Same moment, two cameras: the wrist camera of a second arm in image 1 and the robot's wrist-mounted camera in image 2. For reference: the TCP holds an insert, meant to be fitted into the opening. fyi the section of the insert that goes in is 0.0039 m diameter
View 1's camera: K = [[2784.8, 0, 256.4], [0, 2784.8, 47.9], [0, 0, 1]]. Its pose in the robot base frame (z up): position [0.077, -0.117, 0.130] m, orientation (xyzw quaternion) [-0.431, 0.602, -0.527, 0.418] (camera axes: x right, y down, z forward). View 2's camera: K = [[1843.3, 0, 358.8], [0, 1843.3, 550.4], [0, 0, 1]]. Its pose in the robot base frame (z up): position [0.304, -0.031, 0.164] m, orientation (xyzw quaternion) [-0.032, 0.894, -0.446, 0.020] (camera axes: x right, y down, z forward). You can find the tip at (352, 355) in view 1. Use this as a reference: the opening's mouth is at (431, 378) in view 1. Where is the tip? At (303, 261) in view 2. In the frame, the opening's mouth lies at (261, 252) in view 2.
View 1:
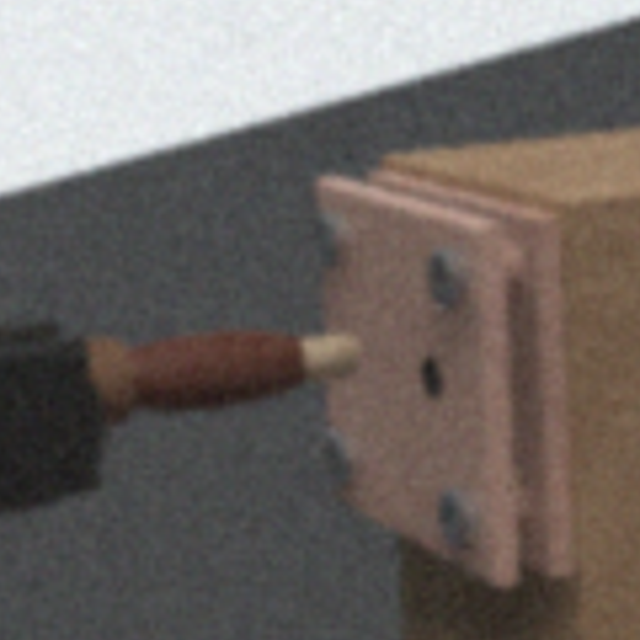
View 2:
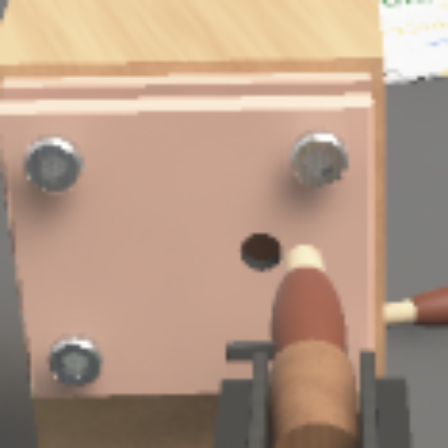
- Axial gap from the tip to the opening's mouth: 10.3 mm
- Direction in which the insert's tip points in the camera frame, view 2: [-0.05, -0.57, 0.82]
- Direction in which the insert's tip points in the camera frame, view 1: [0.92, -0.05, 0.40]
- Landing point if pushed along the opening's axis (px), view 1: (450, 342)
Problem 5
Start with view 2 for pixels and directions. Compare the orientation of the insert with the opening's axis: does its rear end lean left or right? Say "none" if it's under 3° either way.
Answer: none
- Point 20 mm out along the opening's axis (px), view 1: (240, 405)
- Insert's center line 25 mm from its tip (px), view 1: (102, 382)
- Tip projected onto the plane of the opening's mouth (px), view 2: (303, 214)
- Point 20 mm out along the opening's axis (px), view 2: (258, 349)
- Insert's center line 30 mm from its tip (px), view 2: (313, 415)
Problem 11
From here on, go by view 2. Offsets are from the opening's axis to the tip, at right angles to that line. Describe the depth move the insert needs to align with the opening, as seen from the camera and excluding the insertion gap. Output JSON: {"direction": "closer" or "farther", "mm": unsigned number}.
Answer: {"direction": "farther", "mm": 4.4}
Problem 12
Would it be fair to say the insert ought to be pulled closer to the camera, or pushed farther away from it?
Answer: pushed
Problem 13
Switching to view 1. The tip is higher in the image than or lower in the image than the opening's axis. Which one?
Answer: Higher
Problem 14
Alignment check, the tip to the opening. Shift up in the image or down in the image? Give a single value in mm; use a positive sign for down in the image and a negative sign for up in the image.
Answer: 3.1
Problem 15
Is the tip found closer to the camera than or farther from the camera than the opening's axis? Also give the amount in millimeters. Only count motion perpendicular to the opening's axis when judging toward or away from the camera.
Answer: Closer, 5.4 mm
